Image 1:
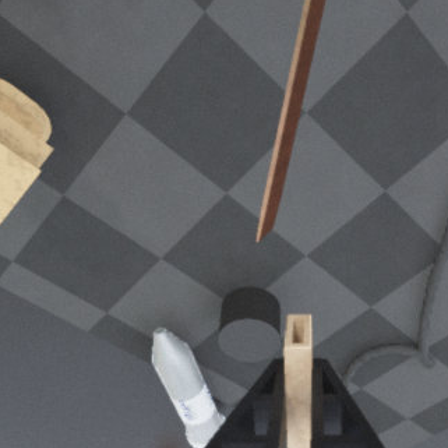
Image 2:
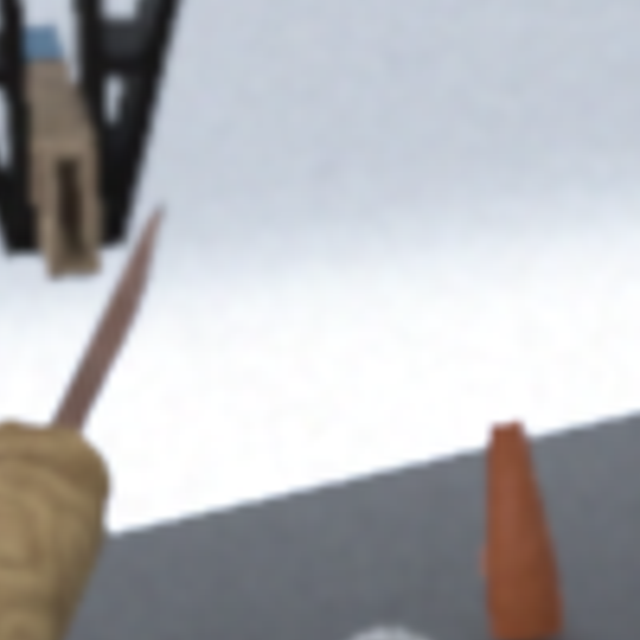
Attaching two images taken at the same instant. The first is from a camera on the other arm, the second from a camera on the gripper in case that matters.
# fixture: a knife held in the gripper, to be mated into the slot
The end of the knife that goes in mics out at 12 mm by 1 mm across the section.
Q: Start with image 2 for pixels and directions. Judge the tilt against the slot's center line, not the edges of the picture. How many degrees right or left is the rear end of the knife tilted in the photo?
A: 14° left.

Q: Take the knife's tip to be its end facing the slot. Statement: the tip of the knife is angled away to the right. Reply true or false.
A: true

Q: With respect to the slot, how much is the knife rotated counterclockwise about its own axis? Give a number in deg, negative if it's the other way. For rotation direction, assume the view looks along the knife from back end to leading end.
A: -14

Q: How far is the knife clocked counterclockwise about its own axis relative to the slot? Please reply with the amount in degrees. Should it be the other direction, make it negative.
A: -14

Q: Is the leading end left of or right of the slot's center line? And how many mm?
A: 8.0 mm right
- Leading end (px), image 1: [264, 234]
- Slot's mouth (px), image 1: [298, 329]
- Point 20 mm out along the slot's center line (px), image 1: [297, 261]
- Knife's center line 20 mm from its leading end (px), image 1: [282, 151]
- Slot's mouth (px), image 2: [70, 211]
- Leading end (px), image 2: [153, 248]
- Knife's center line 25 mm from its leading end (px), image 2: [118, 320]
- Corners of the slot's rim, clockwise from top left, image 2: [54, 157], [79, 155], [86, 263], [61, 265]
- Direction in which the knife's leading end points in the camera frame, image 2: [0.23, -0.44, 0.87]
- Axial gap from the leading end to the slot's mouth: 28.2 mm
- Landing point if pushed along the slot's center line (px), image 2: [129, 183]
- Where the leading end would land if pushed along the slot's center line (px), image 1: [270, 335]
